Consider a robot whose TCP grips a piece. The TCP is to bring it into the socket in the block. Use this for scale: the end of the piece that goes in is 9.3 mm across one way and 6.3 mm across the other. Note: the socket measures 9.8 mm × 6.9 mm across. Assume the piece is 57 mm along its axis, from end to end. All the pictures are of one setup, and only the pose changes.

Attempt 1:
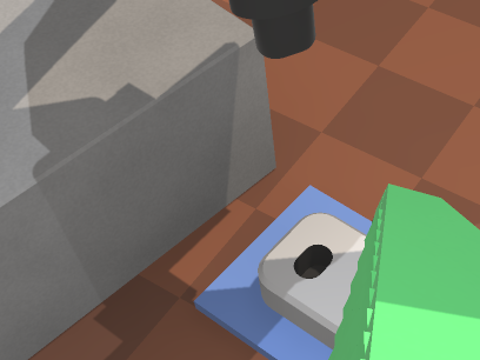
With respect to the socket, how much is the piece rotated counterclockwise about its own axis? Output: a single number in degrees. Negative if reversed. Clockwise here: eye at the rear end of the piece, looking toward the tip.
-29.3

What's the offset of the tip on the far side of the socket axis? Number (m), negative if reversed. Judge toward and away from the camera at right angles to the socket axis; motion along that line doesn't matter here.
-0.001

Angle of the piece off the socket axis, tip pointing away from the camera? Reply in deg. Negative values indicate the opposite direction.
1.4

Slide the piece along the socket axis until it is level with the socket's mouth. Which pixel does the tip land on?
[303, 266]

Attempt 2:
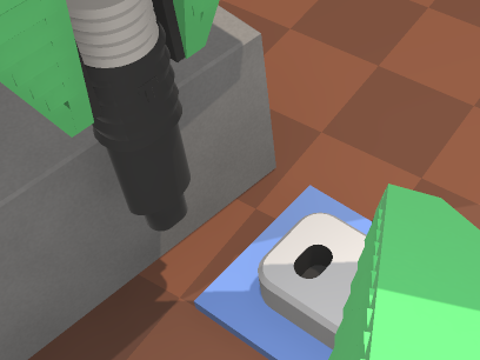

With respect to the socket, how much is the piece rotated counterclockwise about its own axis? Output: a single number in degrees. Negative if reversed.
-4.4

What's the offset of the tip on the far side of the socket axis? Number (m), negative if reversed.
0.009

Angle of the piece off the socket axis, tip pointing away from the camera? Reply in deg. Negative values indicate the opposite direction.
1.3

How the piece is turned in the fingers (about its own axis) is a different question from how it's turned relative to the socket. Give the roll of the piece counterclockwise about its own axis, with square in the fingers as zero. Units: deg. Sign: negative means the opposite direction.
0.0

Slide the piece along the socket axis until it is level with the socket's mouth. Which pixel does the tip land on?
[178, 251]

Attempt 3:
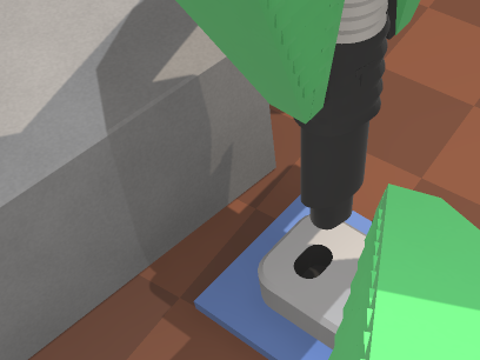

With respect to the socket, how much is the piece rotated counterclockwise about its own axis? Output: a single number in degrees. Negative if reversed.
-11.9

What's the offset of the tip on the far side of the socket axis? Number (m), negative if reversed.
0.000

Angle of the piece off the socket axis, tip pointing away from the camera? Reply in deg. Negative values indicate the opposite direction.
-3.2

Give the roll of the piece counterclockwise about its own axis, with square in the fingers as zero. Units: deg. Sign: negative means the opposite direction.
-11.9

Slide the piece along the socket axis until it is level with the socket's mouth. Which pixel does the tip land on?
[332, 259]

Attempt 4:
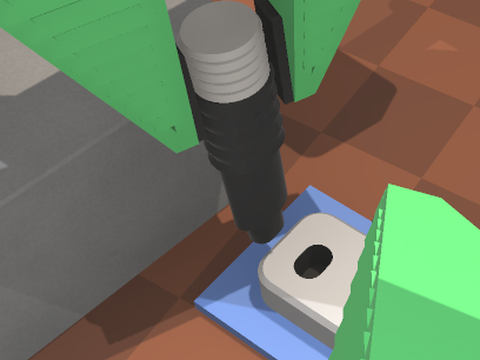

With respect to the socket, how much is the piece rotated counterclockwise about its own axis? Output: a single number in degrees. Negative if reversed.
-0.6

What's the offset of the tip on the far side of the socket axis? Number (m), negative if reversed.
0.010

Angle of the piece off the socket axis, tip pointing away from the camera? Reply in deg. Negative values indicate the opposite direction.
0.8

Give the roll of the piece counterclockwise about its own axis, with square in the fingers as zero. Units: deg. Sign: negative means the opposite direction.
23.4

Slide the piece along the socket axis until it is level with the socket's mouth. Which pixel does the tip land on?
[266, 229]

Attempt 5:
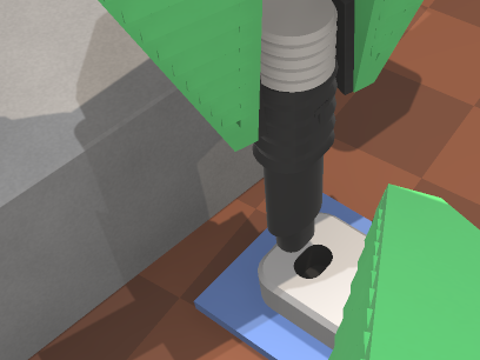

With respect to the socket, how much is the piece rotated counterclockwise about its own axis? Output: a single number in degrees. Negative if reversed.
0.7

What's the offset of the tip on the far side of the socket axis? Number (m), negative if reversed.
0.001

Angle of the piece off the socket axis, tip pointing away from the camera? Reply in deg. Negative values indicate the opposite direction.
-1.2

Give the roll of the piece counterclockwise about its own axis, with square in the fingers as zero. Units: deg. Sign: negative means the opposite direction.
18.6

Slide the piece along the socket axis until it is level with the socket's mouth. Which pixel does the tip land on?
[297, 257]

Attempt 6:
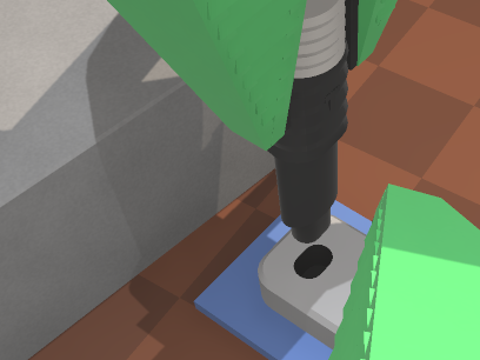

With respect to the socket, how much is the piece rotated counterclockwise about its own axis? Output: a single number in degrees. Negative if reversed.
0.0

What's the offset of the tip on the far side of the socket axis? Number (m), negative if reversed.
0.000

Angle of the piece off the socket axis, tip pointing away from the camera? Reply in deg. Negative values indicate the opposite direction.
0.0

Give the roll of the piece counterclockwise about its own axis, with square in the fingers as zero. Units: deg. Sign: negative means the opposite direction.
0.0

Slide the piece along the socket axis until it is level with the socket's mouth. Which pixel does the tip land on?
[313, 261]
